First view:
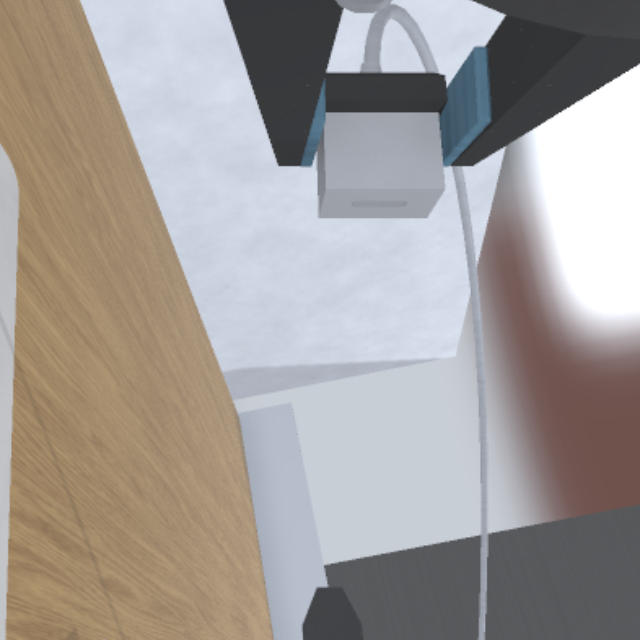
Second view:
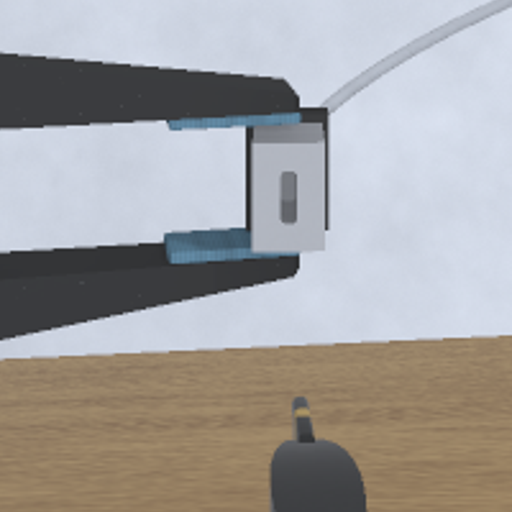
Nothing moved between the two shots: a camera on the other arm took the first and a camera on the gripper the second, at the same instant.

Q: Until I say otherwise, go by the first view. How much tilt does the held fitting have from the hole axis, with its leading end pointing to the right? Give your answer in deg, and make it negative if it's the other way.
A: -2

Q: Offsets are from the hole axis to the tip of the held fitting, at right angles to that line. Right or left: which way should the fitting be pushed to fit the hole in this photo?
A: It should be pushed to the right.

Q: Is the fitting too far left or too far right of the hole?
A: left

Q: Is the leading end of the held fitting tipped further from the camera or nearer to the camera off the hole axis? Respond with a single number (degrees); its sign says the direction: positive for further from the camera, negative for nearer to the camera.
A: -3
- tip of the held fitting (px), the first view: (329, 587)
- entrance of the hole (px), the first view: (379, 204)
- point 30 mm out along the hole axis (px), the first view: (388, 363)
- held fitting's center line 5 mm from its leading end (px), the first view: (331, 621)
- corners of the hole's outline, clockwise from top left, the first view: (352, 200), (408, 200), (405, 207), (350, 207)
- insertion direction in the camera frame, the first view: [0.00, -0.95, 0.32]
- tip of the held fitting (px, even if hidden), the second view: (297, 414)
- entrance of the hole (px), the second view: (289, 197)
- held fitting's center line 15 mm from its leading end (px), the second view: (305, 461)
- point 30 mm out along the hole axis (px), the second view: (292, 250)
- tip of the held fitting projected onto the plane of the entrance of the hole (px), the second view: (289, 257)
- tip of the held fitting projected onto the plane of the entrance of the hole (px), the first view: (316, 204)
